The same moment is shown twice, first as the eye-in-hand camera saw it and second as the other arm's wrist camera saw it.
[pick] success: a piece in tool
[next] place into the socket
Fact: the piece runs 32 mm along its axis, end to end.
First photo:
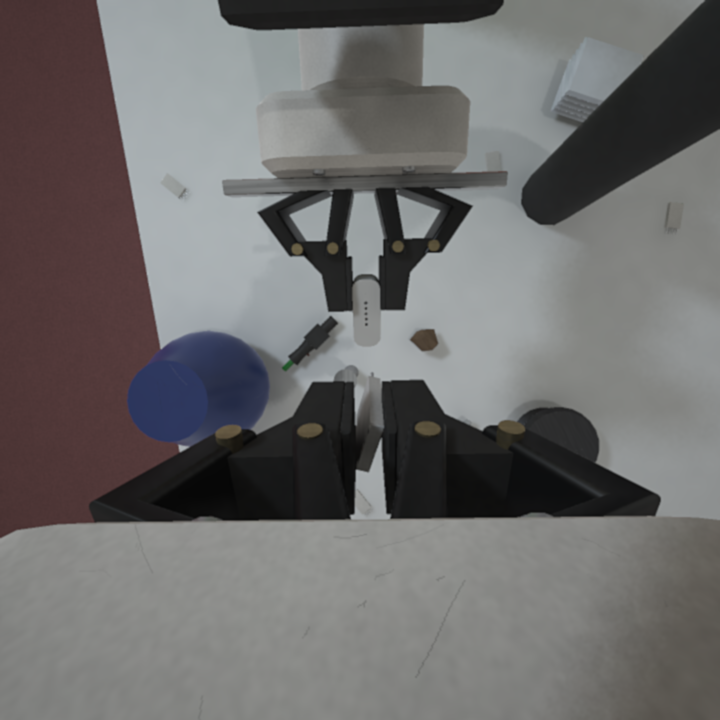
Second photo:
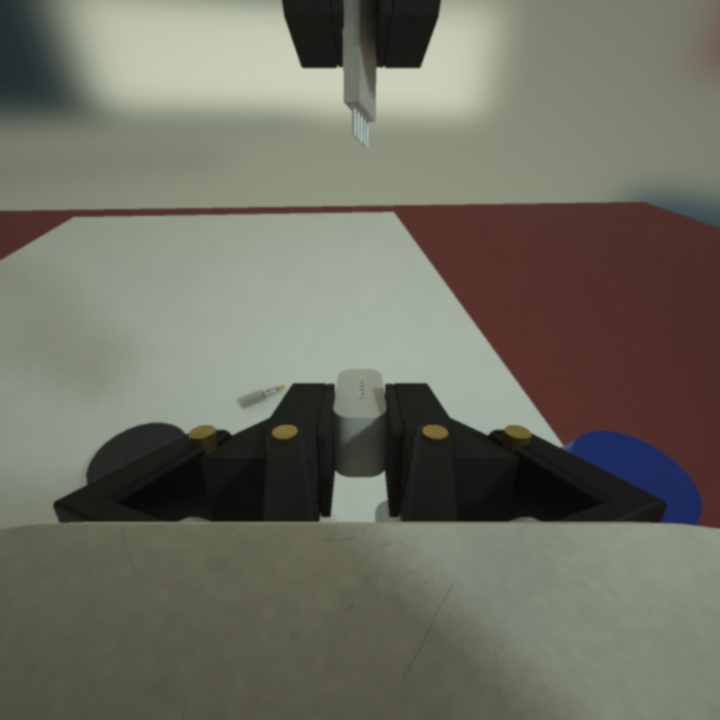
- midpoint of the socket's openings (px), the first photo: [366, 314]
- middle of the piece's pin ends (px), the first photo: [367, 387]
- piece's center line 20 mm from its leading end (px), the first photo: [368, 422]
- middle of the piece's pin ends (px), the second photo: [360, 142]
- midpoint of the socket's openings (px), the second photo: [360, 389]
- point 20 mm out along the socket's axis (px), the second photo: [360, 314]
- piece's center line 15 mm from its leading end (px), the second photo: [360, 64]
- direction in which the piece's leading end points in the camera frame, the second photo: [0.00, 0.95, 0.31]
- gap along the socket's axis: 59 mm
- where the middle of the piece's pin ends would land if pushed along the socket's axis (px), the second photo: [360, 378]
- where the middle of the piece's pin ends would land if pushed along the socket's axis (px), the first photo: [366, 330]
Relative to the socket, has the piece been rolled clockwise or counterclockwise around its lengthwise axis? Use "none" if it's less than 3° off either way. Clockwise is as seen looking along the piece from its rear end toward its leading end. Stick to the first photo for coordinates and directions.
clockwise
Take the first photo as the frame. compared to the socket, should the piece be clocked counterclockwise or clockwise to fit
counterclockwise
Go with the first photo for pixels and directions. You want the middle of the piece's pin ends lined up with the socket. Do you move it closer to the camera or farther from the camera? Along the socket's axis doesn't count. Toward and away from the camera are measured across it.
closer
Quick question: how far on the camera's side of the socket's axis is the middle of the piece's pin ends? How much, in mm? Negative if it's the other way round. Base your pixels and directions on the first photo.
-8
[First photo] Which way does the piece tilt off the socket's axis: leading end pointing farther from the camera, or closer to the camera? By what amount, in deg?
0°
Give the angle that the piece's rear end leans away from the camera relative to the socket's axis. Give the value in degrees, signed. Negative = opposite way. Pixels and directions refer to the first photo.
0
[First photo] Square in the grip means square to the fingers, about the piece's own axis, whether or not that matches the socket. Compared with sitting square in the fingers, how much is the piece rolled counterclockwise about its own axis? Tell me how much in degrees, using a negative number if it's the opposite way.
-17
